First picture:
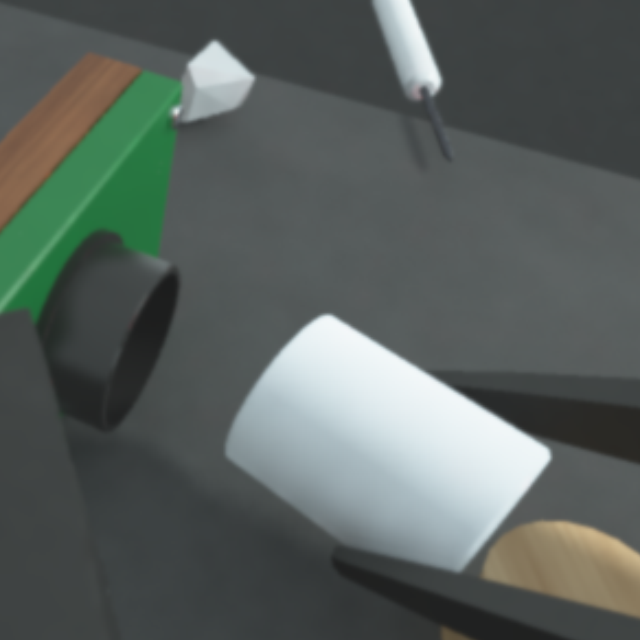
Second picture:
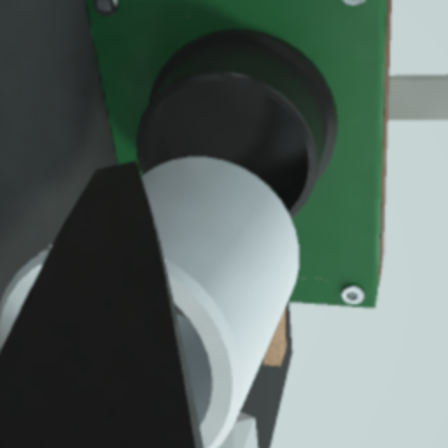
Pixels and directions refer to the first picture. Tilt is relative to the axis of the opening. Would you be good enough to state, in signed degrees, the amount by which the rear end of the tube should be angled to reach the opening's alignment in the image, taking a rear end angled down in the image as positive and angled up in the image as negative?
-12°
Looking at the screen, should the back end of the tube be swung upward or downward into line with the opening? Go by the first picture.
upward
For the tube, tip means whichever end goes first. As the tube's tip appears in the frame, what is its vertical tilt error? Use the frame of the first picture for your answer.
Tip tilted up
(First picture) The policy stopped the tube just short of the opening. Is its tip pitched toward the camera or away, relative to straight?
Its tip is pitched away from the camera.
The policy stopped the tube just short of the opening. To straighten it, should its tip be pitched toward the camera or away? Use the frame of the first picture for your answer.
Its tip should be pitched toward the camera.
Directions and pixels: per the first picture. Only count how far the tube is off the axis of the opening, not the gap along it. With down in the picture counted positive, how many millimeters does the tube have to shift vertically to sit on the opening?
3.5 mm
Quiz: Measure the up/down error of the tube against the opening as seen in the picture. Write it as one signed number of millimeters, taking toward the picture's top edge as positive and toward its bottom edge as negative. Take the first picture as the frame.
+3.5 mm
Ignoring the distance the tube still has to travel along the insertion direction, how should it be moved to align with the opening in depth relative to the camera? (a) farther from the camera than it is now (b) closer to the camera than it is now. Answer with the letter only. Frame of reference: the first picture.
a
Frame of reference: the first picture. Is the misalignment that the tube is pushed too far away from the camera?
No
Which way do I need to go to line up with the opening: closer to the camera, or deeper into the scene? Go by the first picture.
Deeper into the scene.
